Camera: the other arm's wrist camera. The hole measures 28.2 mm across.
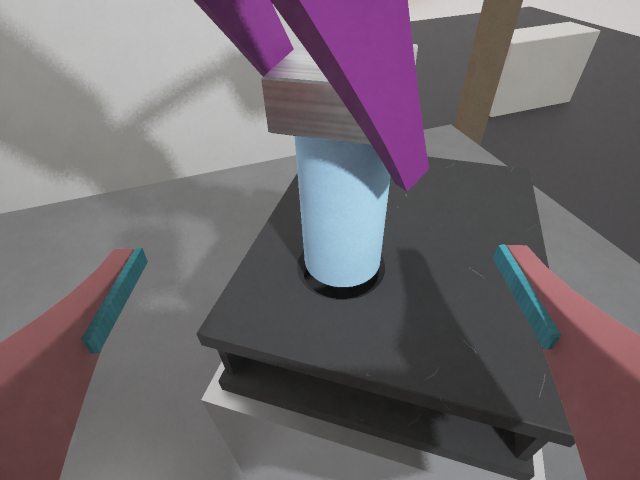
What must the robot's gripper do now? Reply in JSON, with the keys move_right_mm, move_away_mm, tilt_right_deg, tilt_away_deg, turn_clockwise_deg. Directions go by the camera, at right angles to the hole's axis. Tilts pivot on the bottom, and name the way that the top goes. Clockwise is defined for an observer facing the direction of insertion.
{"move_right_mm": -0.5, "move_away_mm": 0.1, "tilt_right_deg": 0, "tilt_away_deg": 0, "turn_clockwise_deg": 0}

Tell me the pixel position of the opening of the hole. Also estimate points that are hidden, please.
(340, 265)

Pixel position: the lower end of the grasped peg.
(342, 257)

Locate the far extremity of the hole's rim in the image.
(341, 239)

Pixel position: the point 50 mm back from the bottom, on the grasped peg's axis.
(344, 127)

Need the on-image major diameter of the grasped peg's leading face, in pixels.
75 px

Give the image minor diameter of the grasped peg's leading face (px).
54 px

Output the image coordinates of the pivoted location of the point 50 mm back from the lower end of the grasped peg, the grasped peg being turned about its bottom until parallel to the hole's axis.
(344, 127)

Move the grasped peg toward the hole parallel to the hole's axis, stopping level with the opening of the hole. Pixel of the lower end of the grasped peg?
(342, 265)
